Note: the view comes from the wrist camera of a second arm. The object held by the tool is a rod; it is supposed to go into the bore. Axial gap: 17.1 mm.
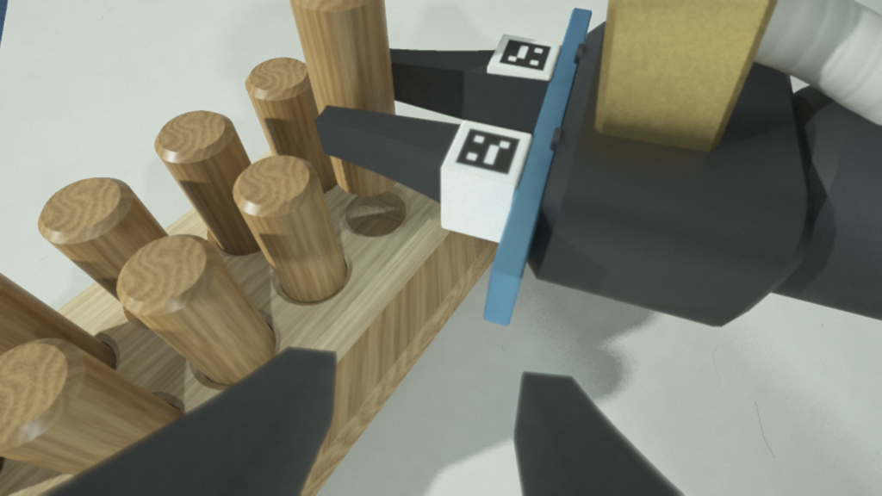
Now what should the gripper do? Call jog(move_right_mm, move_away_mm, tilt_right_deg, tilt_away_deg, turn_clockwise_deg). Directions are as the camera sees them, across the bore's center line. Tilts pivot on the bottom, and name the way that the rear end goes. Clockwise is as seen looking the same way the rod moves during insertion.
jog(0.0, 0.0, 0, 0, 0)
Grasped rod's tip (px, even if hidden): (369, 176)
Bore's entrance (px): (375, 208)
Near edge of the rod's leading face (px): (372, 195)
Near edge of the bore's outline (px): (379, 232)
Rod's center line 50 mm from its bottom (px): (344, 35)
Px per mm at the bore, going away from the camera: 2.1
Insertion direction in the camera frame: [0.00, 0.58, 0.82]
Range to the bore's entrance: 17.2 cm
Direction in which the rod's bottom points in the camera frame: [0.00, 0.58, 0.82]
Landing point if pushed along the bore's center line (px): (375, 208)
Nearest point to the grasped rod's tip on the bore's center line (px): (369, 176)
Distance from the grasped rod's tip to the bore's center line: 0 mm
